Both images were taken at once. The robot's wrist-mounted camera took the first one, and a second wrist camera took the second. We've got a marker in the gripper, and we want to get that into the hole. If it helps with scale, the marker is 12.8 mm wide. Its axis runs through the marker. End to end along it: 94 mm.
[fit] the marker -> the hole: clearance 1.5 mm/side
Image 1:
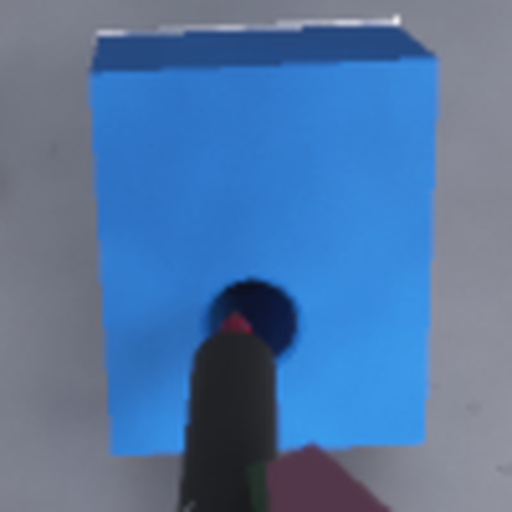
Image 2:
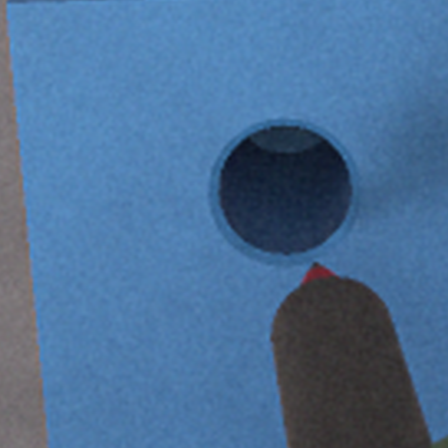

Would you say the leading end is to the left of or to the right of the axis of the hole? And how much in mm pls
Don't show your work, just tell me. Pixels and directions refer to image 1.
left, 2.4 mm
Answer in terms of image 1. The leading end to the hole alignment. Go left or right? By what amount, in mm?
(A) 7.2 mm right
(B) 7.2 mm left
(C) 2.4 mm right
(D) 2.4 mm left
C
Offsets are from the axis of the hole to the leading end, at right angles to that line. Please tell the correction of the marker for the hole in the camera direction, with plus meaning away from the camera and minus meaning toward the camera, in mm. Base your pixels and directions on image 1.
+6.1 mm
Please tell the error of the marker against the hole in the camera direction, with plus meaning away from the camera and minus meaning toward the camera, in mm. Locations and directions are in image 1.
-6.1 mm
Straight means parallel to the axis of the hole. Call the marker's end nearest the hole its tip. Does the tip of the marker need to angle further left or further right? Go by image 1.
Further left
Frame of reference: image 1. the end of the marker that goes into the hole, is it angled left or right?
right
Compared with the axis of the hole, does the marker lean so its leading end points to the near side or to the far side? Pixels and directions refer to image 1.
near side
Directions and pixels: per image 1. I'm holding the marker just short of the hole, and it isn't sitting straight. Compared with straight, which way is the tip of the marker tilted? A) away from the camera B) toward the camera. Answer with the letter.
B
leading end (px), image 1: (235, 313)
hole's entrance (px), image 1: (252, 325)
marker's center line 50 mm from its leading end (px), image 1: (231, 444)
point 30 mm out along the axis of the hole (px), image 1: (264, 387)
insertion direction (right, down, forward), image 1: [0.00, -0.40, 0.91]
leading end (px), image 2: (316, 267)
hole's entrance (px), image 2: (285, 193)
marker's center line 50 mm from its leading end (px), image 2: (354, 427)
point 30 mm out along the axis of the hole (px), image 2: (284, 280)
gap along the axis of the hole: 10.2 mm
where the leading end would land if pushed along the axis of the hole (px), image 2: (315, 238)
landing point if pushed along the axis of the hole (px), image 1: (232, 295)
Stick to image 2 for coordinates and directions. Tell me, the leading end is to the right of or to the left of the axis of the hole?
right
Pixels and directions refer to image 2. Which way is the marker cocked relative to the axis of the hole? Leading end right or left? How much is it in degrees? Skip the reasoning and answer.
left, 3 degrees
